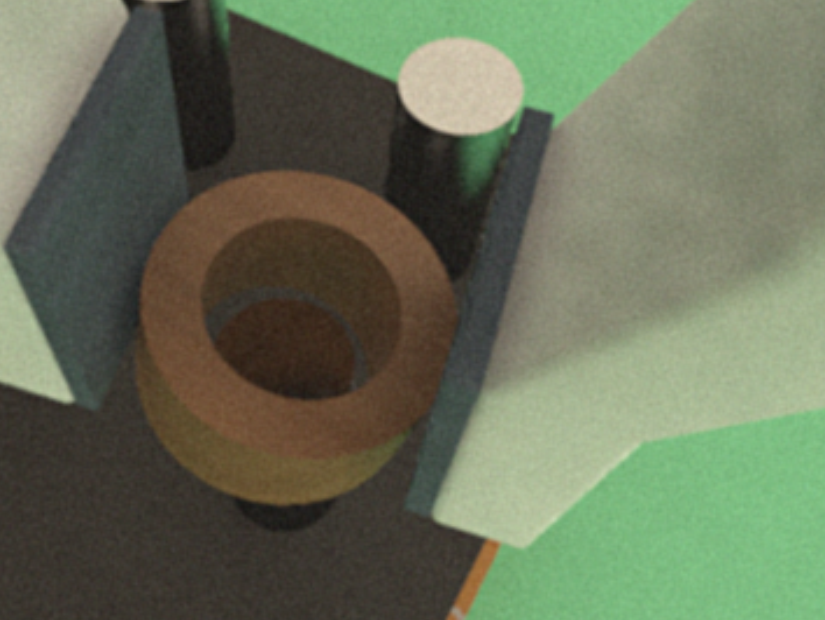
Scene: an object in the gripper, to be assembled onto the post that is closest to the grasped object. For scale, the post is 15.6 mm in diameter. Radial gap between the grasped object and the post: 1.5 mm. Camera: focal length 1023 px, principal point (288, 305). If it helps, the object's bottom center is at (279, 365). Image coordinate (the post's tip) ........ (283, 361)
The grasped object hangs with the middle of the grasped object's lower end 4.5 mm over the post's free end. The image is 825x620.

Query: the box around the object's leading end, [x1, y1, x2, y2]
[135, 243, 416, 504]

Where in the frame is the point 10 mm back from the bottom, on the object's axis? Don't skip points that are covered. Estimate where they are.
(295, 323)

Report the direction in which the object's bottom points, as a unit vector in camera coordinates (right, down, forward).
[-0.17, 0.45, 0.88]

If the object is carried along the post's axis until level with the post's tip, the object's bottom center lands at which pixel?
(279, 384)

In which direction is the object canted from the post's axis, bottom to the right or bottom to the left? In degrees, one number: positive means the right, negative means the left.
-10

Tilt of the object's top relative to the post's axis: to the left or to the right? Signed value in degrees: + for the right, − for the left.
10

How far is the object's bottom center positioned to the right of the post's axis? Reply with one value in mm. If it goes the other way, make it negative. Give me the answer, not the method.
-0.4

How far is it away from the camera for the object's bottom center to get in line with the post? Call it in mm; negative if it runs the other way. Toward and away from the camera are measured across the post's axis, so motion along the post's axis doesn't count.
2.7

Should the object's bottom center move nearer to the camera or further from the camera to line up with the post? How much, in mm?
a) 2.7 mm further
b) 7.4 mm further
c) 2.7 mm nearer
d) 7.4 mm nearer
a
